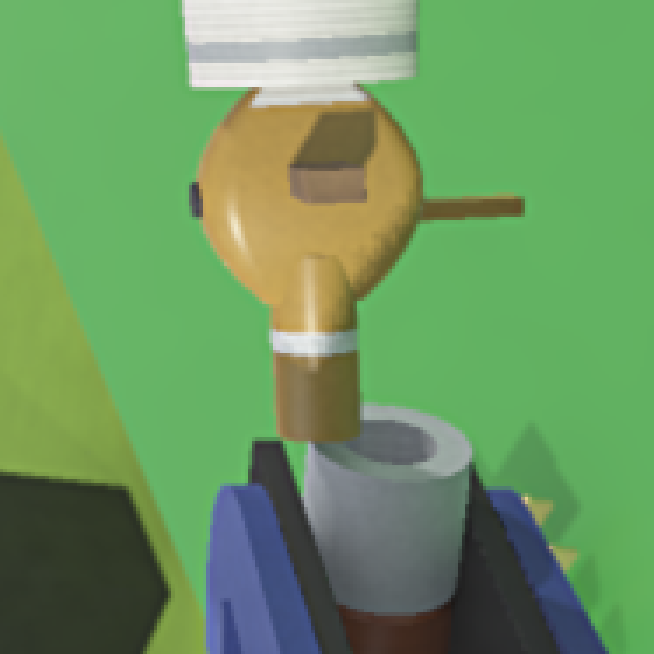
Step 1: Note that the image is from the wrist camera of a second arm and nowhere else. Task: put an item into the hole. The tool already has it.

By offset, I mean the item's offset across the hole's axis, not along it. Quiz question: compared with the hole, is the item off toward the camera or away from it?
Toward it
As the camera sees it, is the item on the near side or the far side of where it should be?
the near side
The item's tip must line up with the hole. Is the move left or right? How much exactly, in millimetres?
Right, 4.2 mm
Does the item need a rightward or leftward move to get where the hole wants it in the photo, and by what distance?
Rightward, 4.2 mm
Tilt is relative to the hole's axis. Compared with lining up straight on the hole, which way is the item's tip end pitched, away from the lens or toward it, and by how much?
Toward the lens, 15°
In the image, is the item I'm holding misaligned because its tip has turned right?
Yes
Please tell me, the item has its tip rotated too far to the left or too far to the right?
Too far to the right.
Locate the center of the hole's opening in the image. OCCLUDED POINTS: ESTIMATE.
(389, 441)
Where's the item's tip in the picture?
(319, 434)
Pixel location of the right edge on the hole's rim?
(438, 447)
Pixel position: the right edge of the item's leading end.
(362, 434)
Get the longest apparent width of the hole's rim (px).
98 px
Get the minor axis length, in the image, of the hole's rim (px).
44 px
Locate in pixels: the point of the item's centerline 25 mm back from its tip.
(301, 24)
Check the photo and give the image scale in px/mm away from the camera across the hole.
7.5
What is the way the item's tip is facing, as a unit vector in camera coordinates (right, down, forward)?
[0.05, 1.00, 0.05]
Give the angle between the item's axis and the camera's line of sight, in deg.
78°
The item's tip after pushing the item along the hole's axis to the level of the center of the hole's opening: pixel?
(317, 453)
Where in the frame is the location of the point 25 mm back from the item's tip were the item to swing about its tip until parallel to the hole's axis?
(355, 44)
